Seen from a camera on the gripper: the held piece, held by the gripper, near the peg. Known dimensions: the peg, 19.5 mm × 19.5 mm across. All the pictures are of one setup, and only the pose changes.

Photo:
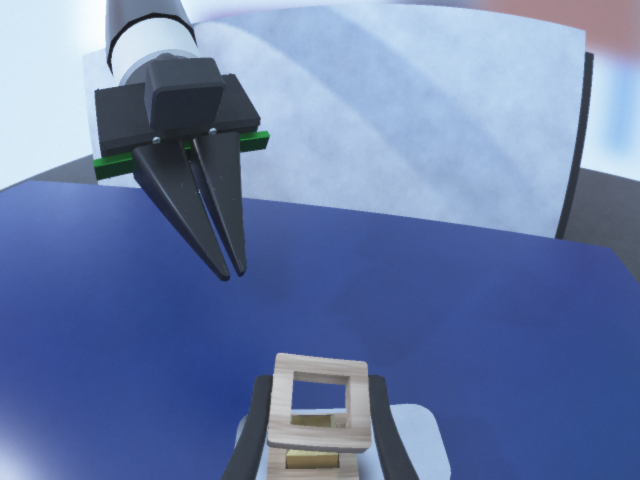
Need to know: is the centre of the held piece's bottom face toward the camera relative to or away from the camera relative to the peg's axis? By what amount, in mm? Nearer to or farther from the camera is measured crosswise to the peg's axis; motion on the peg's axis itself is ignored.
4.8 mm away
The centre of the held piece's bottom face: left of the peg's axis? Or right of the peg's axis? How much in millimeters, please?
2.7 mm right
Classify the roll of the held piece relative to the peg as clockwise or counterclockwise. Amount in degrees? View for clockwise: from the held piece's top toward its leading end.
2° clockwise
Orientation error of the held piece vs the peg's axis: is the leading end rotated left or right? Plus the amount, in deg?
10° left
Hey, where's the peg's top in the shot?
(311, 431)
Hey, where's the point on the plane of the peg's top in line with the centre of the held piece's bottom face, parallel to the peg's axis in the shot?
(318, 421)
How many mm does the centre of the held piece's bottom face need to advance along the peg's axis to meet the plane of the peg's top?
10.0 mm

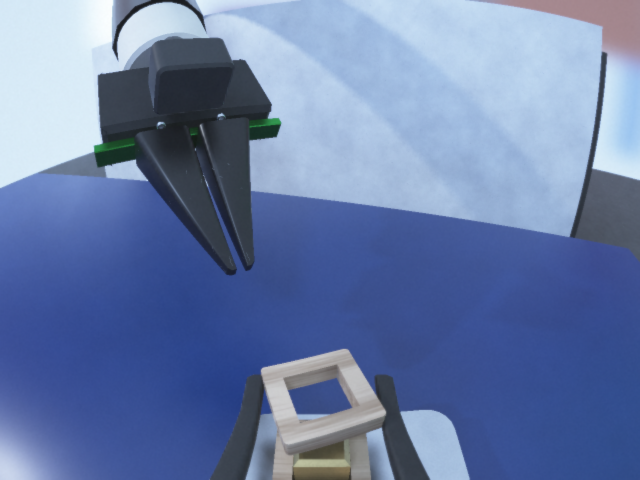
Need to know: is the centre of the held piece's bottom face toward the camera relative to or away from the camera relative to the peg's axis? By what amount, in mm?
13.4 mm away
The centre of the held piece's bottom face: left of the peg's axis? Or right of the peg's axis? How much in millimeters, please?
0.7 mm left
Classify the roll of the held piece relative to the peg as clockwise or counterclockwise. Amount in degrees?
19° counterclockwise
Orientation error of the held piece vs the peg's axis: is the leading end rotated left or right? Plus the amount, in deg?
0°
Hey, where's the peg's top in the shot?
(321, 441)
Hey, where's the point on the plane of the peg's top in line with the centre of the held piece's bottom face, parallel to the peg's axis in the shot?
(320, 411)
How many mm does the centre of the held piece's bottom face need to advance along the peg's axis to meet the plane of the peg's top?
4.5 mm

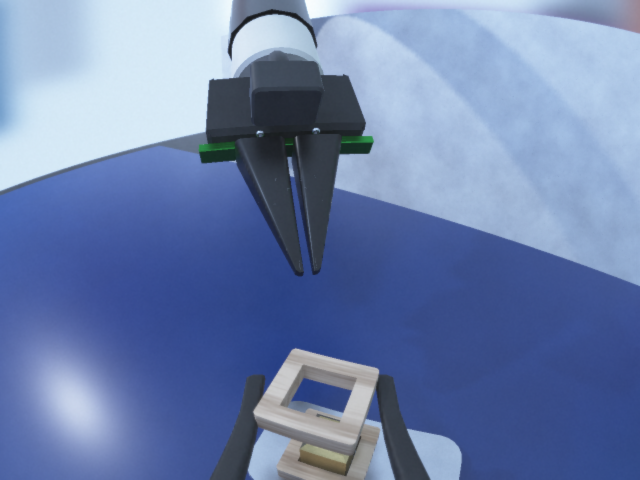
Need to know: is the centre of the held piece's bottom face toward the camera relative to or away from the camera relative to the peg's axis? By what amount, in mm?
2.1 mm away
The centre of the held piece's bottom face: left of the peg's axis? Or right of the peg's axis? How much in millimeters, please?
4.5 mm left
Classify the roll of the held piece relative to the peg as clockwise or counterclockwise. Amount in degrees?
1° counterclockwise
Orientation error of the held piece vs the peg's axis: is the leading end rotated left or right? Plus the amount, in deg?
0°
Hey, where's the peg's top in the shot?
(331, 435)
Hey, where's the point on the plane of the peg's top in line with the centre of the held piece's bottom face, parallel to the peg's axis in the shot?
(320, 430)
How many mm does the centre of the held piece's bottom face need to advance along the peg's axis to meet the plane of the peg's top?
18.8 mm

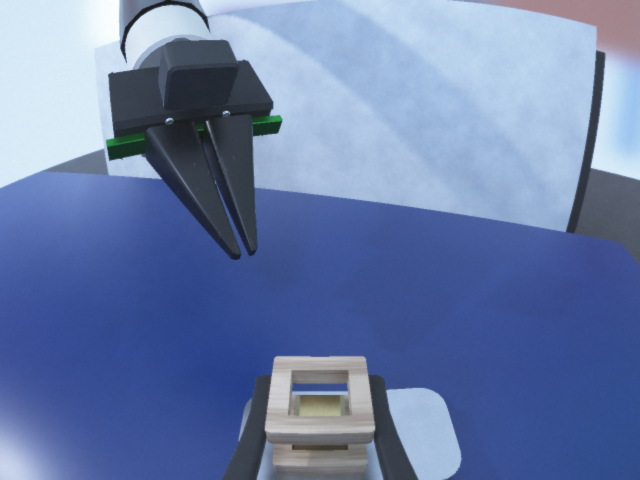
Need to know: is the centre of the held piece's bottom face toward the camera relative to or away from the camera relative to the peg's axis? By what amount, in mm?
0.0 mm
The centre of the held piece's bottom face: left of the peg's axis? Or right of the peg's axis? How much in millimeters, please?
0.0 mm
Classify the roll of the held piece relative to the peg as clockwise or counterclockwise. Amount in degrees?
0°
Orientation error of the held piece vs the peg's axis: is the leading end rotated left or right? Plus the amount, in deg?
0°
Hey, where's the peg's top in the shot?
(319, 411)
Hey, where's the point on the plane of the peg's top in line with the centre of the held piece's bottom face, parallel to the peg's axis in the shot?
(319, 411)
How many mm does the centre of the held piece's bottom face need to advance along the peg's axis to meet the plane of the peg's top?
4.3 mm

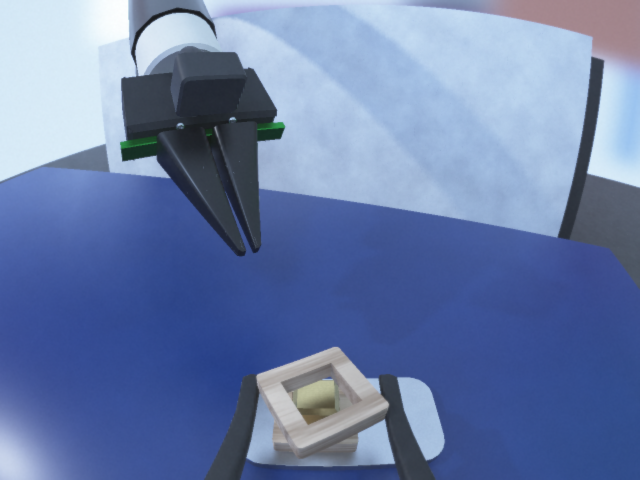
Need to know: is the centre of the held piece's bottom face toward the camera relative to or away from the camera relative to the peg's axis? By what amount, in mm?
14.1 mm toward
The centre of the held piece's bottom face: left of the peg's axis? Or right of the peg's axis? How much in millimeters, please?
1.7 mm right
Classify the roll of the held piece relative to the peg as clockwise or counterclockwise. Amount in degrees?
29° counterclockwise
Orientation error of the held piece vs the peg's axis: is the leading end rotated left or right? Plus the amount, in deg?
0°
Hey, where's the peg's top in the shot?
(316, 394)
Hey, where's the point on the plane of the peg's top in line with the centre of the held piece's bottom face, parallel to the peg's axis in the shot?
(319, 421)
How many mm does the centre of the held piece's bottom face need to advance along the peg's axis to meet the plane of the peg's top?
11.1 mm

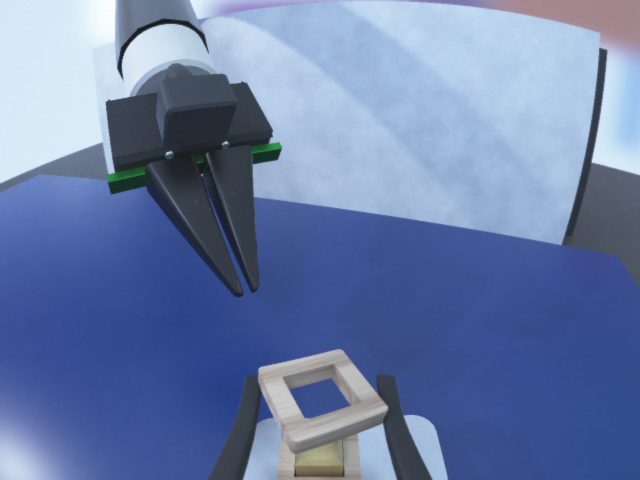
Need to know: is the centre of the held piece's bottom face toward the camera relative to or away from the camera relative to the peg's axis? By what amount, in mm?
2.9 mm away
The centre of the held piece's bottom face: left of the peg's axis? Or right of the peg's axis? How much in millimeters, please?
0.1 mm left
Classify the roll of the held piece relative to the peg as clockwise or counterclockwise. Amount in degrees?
25° counterclockwise
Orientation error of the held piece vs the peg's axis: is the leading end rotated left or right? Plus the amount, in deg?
6° left
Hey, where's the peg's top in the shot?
(319, 443)
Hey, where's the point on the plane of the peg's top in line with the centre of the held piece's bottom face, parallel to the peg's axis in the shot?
(318, 438)
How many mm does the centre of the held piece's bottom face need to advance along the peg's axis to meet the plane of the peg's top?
26.1 mm

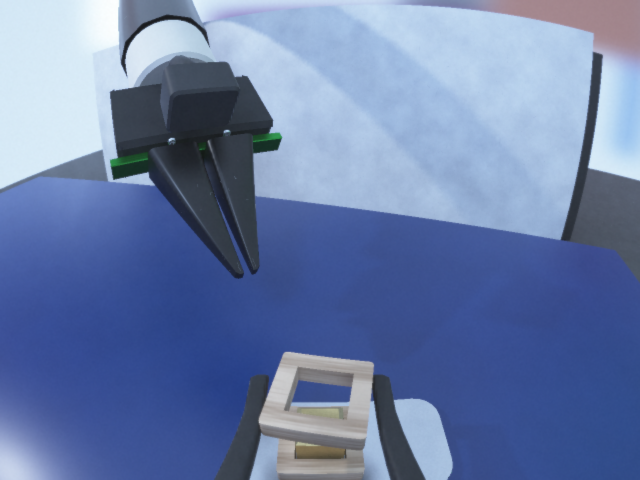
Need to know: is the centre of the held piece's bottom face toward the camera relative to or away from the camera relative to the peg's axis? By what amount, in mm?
2.2 mm toward
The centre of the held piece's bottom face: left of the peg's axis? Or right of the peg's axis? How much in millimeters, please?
0.1 mm right
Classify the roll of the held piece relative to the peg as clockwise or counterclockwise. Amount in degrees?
11° clockwise
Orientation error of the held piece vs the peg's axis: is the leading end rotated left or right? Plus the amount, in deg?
0°
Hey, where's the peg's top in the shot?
(320, 423)
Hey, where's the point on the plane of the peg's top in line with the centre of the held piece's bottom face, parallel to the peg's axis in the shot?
(320, 427)
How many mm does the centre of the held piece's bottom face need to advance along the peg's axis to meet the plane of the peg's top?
16.1 mm
